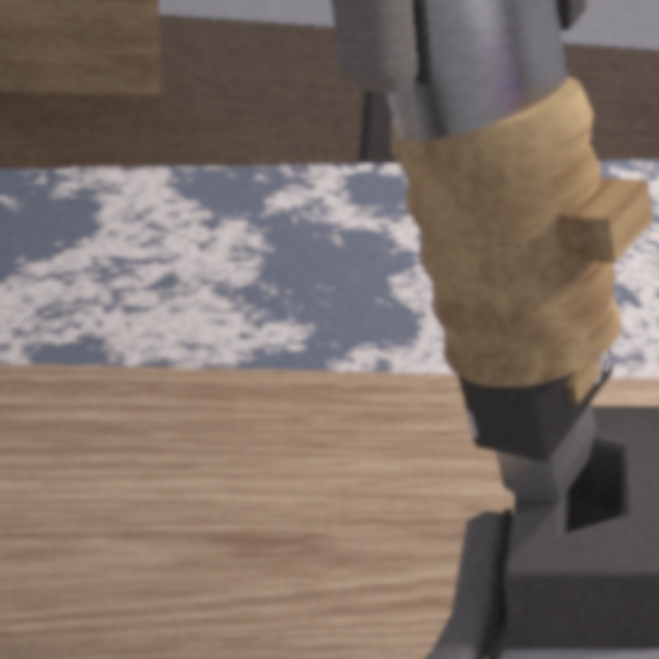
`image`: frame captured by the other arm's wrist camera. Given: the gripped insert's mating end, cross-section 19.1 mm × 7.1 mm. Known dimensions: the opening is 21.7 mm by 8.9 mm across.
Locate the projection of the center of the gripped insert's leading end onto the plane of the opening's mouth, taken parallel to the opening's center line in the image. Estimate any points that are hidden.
x=560, y=479
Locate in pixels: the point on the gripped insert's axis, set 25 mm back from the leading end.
x=533, y=336
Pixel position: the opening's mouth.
x=594, y=478
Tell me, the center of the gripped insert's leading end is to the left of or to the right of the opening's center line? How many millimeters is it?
5.2 mm left
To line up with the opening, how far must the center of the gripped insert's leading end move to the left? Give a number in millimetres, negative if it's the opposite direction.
-5.2
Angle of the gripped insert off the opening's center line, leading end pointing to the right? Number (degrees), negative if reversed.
7.8
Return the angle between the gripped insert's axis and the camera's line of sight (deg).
50.2
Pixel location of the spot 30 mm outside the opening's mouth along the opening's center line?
x=593, y=309
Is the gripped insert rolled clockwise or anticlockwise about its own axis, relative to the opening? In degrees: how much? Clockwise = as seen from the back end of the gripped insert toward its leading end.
25.8 deg clockwise
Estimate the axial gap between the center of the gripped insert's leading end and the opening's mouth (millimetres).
0.9
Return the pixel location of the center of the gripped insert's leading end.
x=560, y=474
